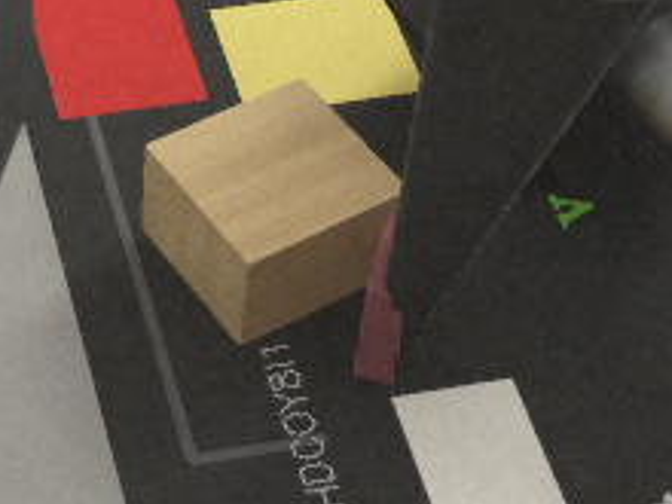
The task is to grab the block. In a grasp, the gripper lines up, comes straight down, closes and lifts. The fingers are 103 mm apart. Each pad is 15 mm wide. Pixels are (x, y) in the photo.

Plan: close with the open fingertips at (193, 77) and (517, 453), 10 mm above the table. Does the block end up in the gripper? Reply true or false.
true
